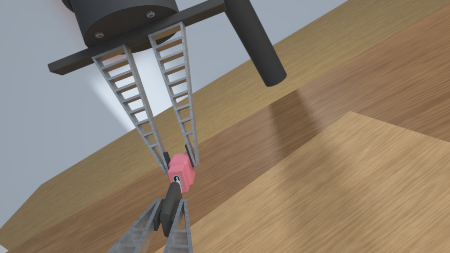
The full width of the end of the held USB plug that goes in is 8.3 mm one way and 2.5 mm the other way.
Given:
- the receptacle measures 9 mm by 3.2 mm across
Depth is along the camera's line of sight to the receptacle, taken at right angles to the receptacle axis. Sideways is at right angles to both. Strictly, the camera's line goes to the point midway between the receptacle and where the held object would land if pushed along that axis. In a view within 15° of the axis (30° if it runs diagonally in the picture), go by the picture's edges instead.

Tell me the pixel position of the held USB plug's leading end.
(178, 186)
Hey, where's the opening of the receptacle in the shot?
(177, 182)
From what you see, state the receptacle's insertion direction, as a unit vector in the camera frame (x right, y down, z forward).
[0.02, -0.32, 0.95]
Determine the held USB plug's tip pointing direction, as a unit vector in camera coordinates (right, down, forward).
[-0.01, -0.30, 0.96]
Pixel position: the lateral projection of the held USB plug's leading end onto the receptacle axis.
(173, 193)
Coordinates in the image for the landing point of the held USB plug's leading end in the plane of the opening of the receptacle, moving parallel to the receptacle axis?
(182, 175)
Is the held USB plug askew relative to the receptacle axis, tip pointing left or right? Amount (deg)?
1.1° left
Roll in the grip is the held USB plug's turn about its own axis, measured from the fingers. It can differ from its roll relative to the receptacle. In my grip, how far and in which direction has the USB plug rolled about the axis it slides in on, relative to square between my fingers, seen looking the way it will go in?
8.8° counterclockwise
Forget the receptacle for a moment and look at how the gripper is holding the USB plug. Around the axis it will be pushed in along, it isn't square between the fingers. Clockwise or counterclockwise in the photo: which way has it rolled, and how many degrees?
counterclockwise, 8.8 degrees
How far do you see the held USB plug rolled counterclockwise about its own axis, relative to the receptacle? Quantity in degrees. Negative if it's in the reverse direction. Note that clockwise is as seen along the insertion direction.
-2.8
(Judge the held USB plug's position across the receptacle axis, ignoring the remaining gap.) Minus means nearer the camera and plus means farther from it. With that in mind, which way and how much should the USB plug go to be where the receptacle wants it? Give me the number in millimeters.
+5.4 mm
